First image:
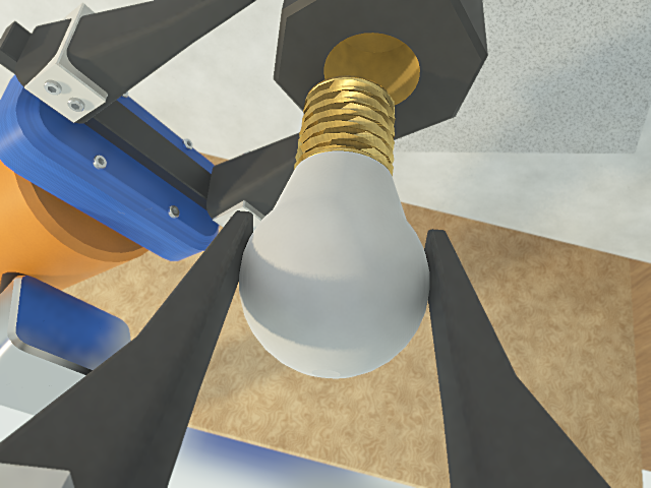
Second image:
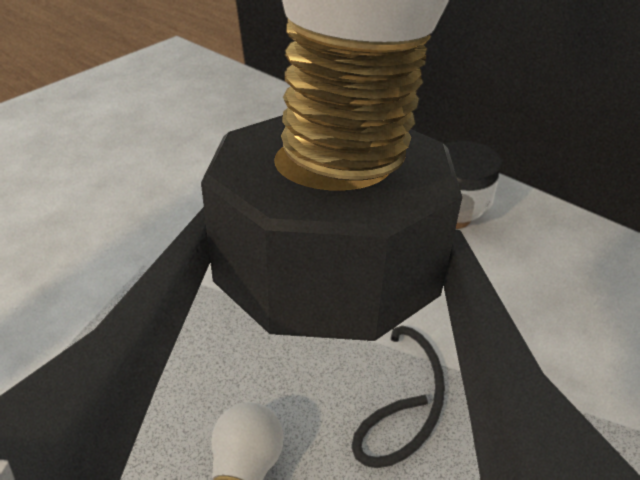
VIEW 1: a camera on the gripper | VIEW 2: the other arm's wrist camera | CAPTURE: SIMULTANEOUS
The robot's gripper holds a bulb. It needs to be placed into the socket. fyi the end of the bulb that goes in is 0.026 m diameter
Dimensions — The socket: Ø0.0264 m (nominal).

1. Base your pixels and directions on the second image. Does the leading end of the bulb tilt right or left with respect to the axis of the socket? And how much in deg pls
Left, 3°

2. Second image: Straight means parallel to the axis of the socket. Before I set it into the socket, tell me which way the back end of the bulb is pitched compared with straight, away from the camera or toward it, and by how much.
Toward the camera by 2°

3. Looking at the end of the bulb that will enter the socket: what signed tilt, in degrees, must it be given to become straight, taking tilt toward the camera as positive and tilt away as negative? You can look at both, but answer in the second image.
2°

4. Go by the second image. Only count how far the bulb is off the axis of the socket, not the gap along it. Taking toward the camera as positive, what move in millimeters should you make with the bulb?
-8.1 mm

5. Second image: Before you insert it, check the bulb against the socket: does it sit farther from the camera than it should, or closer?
Closer

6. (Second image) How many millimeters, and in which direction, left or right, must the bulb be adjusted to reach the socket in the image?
2.2 mm, left
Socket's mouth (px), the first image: (371, 74)
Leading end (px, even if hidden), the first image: (349, 107)
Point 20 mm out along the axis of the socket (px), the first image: (367, 126)
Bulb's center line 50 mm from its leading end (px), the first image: (335, 266)
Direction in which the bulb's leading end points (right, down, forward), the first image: [0.09, -0.87, 0.48]
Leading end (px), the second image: (344, 150)
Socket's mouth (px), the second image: (333, 160)
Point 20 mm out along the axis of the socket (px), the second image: (337, 71)
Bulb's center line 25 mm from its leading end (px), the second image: (359, 23)
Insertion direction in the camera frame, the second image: [-0.03, 0.81, 0.59]
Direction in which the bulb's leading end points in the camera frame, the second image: [-0.08, 0.79, 0.61]
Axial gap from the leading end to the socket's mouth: 6.6 mm
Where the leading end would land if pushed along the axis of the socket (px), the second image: (342, 178)
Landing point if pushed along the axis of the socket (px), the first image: (351, 90)

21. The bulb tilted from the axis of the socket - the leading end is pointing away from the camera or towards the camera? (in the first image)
Towards

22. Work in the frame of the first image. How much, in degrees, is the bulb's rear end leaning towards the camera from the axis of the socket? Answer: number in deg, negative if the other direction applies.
-3
